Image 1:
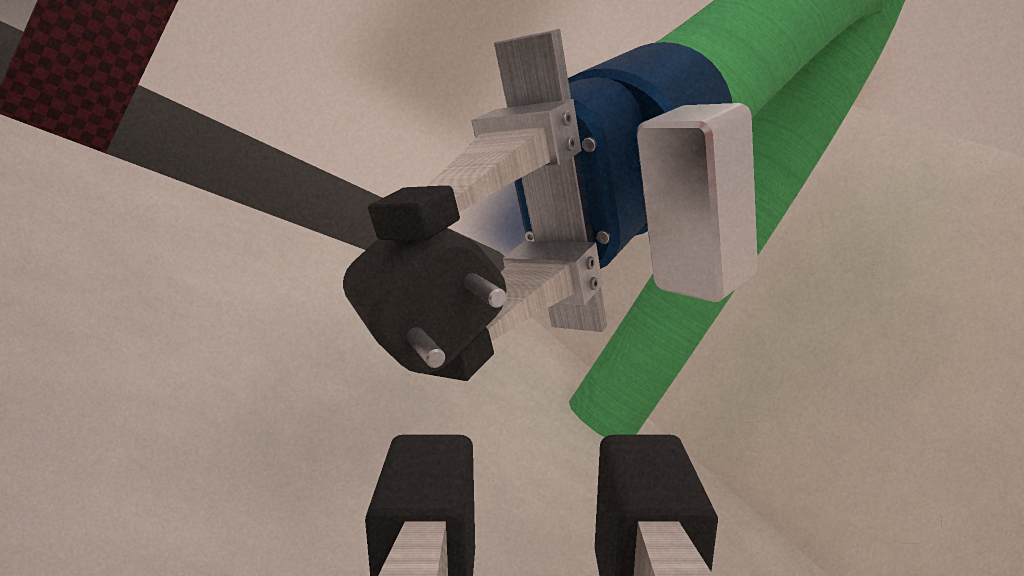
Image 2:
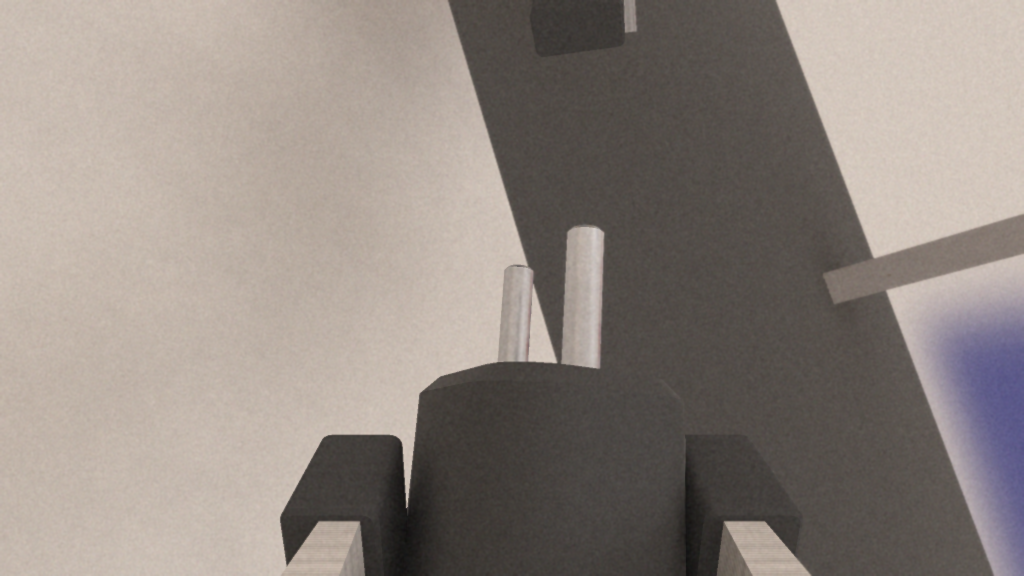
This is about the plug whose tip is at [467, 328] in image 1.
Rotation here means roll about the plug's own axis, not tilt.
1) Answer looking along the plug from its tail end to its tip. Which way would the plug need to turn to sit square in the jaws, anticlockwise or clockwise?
anticlockwise
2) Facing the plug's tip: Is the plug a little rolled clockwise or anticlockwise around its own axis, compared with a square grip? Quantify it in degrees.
24° anticlockwise
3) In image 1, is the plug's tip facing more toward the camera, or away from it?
toward
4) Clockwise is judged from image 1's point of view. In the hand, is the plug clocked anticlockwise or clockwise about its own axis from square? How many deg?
24° anticlockwise
